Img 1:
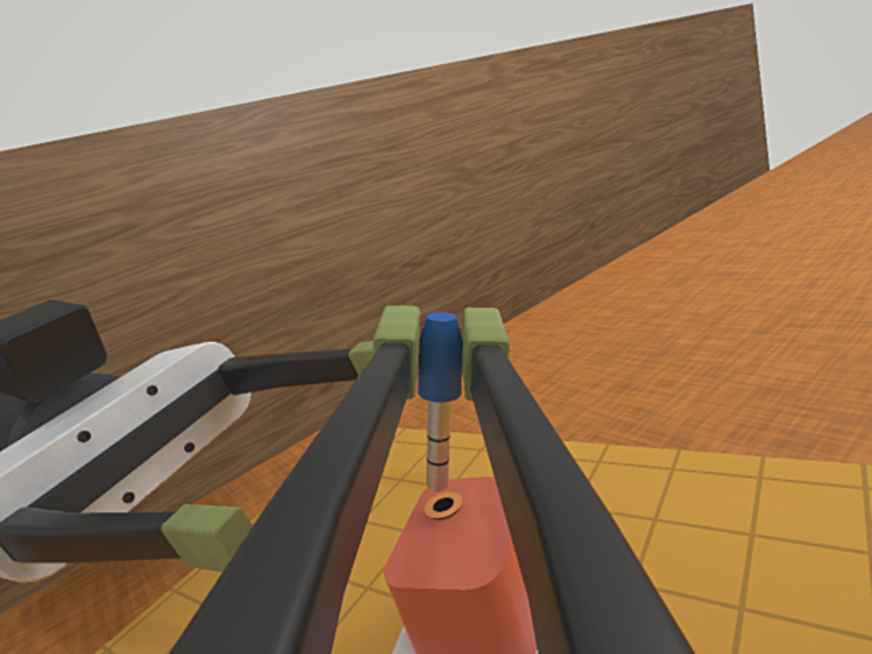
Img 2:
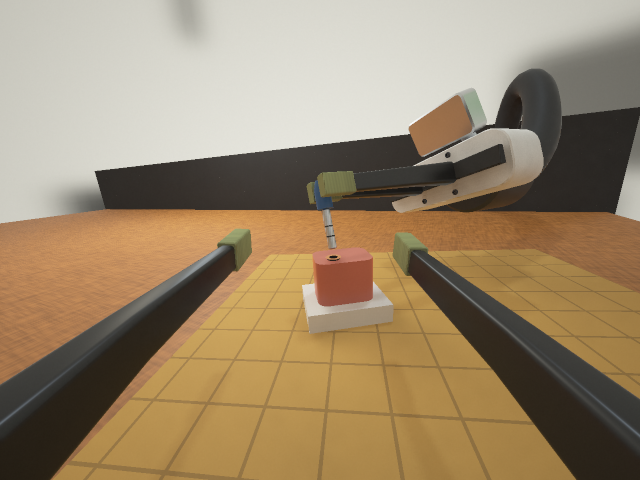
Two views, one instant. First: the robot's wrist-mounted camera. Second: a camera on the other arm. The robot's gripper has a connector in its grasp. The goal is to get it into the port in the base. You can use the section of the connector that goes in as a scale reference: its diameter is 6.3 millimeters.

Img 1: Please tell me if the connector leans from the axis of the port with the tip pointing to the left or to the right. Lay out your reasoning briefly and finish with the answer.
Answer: Tip at x=437, y=487
50 mm back along its center line: x=441, y=322
If it were straight, that would be at x=383, y=328
The difference has a component of 56.8 px to the right
At about 3.85 px/mm, that's 56.8 / 3.85 = 14.8 mm
Its top leans asin(14.8 / 50) = 17° that way, so its tip points to the left
So: Left

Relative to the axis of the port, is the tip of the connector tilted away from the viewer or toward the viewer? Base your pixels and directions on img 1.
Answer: Away
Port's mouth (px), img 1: x=443, y=504
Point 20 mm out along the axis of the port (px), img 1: x=423, y=446
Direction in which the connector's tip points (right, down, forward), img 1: [-0.02, 0.95, 0.32]
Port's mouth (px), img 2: x=333, y=257
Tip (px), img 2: x=332, y=249
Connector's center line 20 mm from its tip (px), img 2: x=327, y=222
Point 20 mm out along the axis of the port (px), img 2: x=332, y=230
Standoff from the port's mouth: 6.2 mm
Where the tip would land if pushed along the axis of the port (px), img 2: x=333, y=257
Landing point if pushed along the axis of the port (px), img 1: x=443, y=504

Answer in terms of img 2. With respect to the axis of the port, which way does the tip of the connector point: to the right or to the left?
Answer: Right
